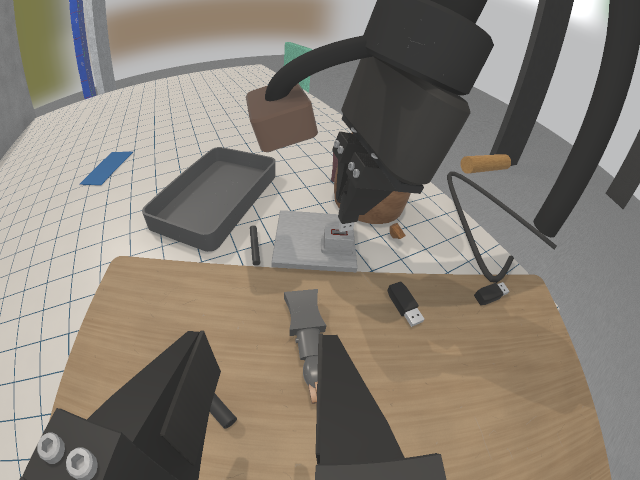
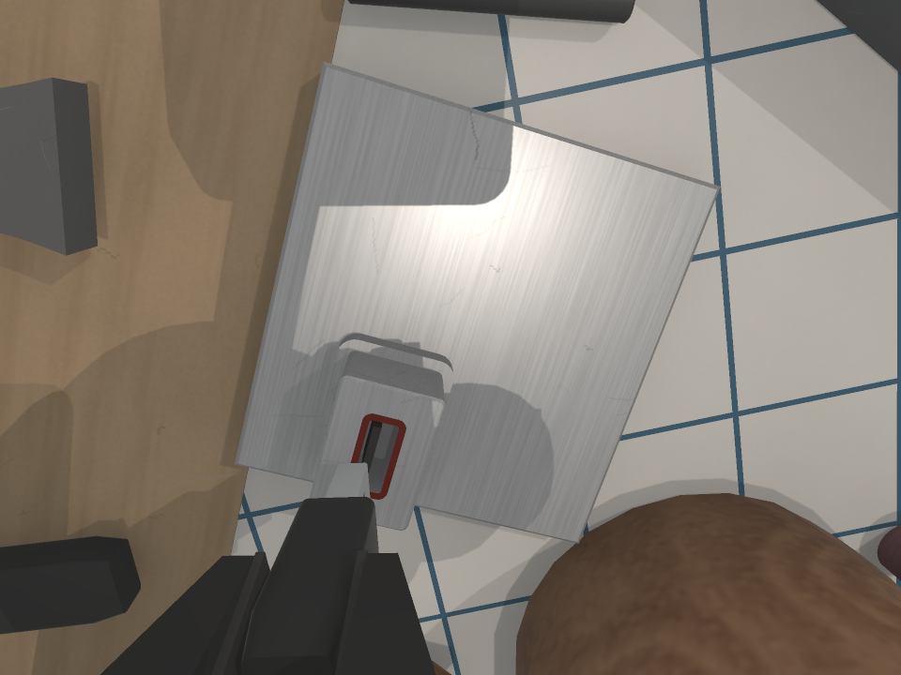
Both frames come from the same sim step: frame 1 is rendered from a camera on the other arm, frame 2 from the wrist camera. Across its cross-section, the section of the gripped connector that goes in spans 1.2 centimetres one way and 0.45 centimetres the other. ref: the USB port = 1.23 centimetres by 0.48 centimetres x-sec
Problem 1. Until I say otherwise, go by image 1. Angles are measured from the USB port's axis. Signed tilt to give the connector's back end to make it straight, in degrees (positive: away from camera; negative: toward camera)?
+3°
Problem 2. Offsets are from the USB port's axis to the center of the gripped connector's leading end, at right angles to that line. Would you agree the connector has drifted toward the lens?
Yes
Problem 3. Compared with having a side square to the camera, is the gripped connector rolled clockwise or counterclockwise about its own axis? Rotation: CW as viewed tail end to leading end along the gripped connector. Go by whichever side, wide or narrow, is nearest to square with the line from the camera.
Counterclockwise
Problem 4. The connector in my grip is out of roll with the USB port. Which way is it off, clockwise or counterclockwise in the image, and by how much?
Counterclockwise, by 19°.
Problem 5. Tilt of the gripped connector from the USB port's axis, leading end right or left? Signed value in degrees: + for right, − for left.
-1
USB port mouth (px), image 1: (339, 232)
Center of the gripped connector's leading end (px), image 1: (345, 229)
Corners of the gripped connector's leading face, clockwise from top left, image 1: (338, 228), (351, 226), (353, 229), (339, 232)
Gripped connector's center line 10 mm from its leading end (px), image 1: (347, 220)
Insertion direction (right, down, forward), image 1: [-0.09, 0.71, 0.70]
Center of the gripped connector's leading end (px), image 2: (355, 498)
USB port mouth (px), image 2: (375, 457)
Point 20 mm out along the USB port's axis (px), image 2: (365, 529)
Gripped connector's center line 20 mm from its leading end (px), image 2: (330, 581)
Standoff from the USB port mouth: 5.5 mm
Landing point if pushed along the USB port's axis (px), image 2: (359, 480)
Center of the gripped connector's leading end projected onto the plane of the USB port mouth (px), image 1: (344, 233)
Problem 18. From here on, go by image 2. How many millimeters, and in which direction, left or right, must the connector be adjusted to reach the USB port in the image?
2.0 mm, right
